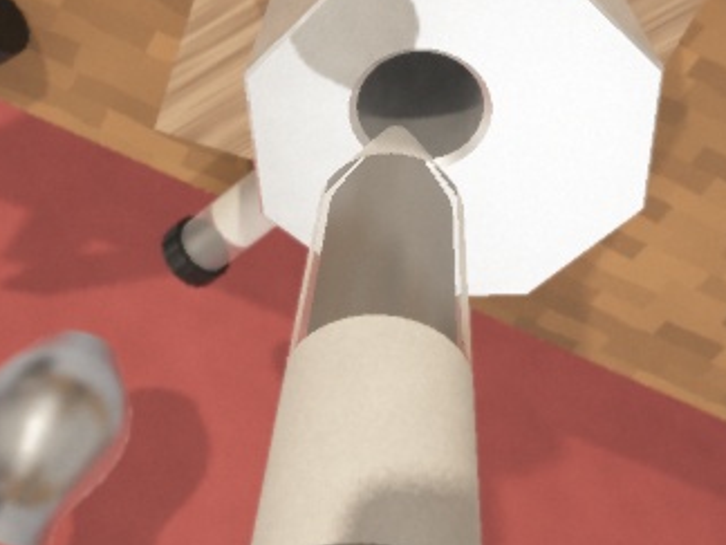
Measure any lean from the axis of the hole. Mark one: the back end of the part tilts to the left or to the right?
left
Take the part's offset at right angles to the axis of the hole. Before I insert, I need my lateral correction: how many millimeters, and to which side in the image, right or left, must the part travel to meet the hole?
5 mm, right
